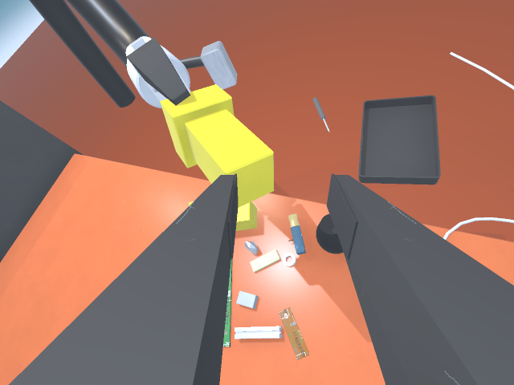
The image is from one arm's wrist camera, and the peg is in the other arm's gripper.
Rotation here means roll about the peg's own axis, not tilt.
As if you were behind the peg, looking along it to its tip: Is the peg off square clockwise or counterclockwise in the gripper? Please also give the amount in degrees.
19° counterclockwise
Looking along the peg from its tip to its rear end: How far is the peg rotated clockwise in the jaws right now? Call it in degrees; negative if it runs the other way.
+19
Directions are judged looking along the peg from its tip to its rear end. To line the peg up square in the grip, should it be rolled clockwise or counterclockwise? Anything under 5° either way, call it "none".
counterclockwise
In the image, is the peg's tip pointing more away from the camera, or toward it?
toward
